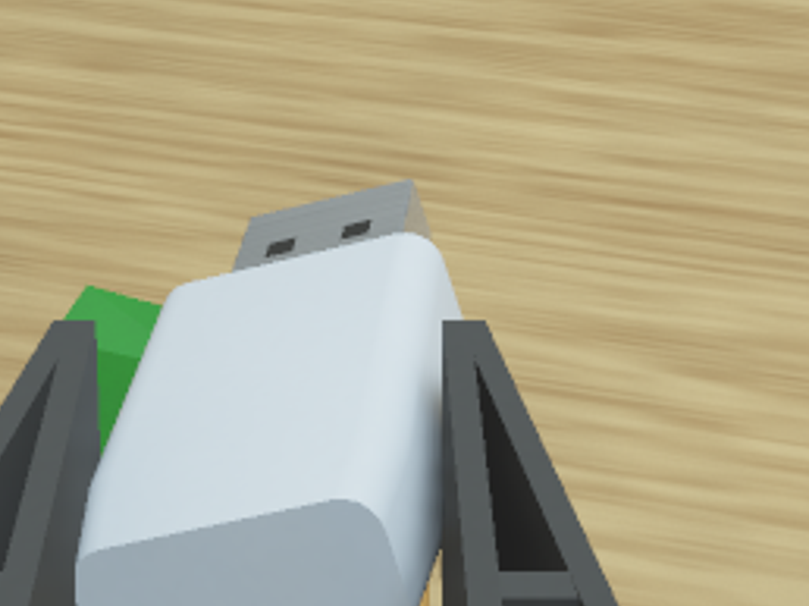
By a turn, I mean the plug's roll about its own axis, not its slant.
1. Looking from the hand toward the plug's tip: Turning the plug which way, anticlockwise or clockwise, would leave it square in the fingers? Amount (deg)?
18° clockwise

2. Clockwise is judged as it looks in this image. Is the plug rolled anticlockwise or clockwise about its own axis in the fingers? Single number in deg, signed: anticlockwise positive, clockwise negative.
18
